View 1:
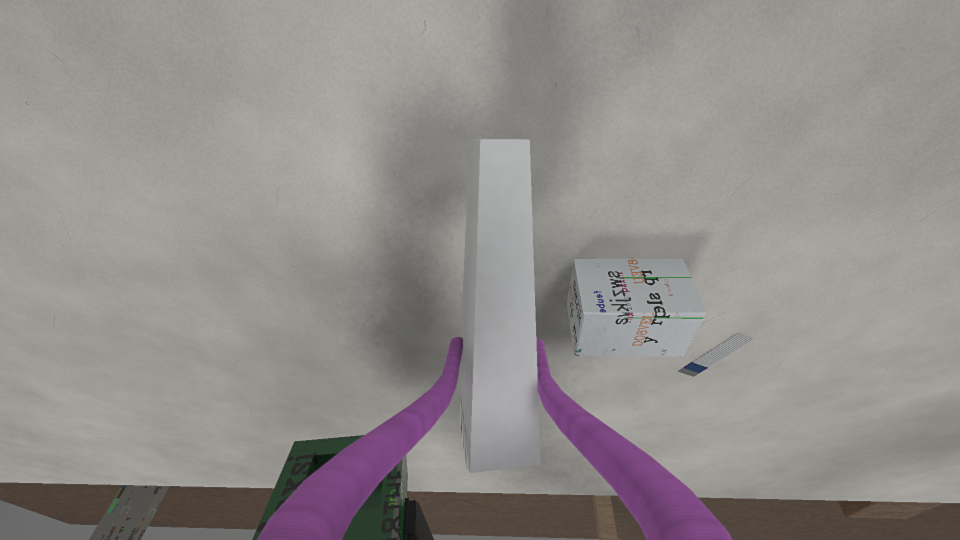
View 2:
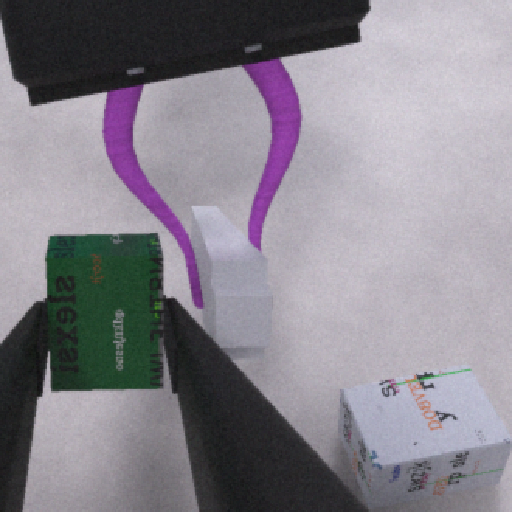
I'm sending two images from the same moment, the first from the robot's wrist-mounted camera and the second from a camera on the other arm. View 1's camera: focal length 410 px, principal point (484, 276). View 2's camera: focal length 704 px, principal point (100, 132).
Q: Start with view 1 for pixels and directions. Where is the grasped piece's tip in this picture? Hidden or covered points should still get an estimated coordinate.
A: (494, 444)
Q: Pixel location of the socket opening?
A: (344, 479)
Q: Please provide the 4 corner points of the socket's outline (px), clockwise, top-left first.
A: (313, 455), (386, 448), (379, 507), (291, 517)
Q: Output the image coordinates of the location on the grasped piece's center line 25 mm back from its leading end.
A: (494, 362)
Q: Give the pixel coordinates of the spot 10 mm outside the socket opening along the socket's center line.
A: (339, 446)
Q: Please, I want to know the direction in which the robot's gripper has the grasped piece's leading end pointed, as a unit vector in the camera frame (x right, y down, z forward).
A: [0.00, 0.95, 0.32]
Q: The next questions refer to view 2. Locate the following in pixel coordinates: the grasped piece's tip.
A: (243, 321)
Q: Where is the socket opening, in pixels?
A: (109, 307)
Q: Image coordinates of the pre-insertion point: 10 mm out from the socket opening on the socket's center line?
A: (108, 292)
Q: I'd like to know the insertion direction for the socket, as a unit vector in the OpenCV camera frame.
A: [0.00, 0.21, -0.98]
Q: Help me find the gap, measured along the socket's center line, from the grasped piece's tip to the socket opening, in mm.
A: 1 mm
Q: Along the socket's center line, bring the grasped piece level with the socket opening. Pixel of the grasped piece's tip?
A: (243, 323)
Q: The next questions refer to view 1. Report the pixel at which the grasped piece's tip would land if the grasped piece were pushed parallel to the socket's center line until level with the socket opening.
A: (493, 447)
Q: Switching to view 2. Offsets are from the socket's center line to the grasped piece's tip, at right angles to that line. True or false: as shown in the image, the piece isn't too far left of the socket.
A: True
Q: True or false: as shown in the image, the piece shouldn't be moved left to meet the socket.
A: False
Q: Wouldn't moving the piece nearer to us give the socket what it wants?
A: Yes
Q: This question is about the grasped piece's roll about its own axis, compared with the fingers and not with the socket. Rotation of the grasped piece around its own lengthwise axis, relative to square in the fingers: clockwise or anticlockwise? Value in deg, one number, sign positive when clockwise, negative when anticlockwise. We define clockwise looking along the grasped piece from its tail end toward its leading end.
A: -10.1
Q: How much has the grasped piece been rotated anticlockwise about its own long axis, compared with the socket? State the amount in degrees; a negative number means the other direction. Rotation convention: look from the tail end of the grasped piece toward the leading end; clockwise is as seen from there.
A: 0.4
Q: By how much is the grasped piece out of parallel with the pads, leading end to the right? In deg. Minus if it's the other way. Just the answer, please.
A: 0.0
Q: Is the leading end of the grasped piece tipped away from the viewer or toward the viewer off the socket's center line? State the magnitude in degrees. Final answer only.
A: 0.0°
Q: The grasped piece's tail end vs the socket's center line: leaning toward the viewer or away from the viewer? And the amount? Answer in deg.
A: 0.0°
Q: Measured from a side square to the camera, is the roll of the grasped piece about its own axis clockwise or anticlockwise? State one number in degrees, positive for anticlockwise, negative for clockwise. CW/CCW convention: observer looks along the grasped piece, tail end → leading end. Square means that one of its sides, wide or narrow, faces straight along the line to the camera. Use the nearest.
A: 22.7
